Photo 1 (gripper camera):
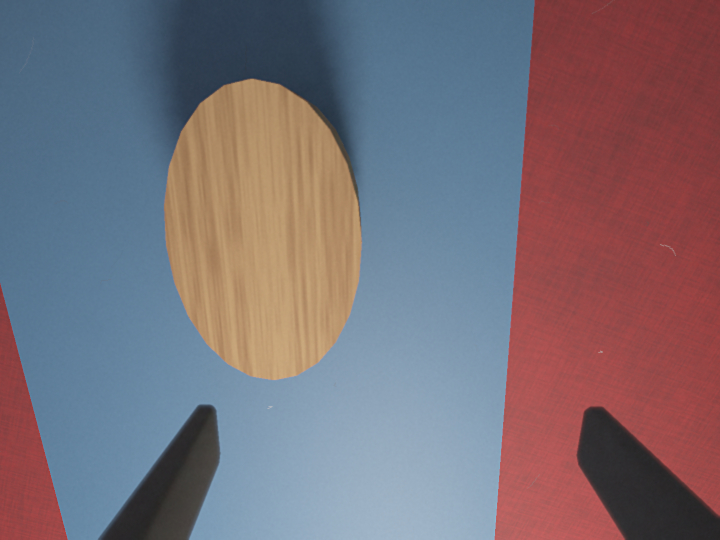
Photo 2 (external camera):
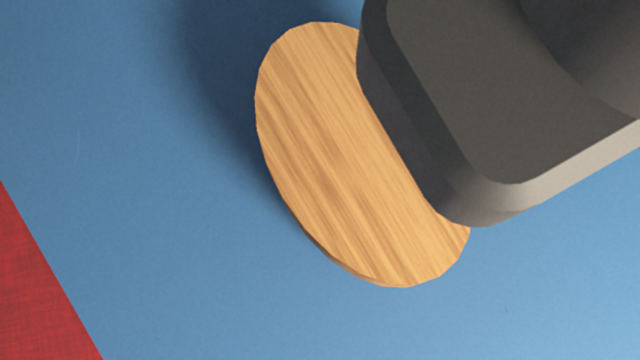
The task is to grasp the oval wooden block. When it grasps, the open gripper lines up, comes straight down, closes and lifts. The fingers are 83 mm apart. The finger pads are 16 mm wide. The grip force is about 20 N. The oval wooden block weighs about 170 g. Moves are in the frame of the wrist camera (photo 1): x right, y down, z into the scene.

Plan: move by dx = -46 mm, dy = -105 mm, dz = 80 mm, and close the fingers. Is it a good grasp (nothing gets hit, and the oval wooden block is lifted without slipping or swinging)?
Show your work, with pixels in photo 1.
Open fingertips: (163, 98) and (371, 100)
Their height above the table: 17 mm
Way in: clear.
The fingers overlap it by 27 mm from their tips.
They meet a corner or a slope.
That's too steep for friction to hold.
Answer: No

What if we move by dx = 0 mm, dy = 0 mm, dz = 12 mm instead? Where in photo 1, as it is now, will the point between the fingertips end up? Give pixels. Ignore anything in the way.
(395, 416)

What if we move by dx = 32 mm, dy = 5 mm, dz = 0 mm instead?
(538, 455)

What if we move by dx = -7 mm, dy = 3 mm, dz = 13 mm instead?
(369, 424)
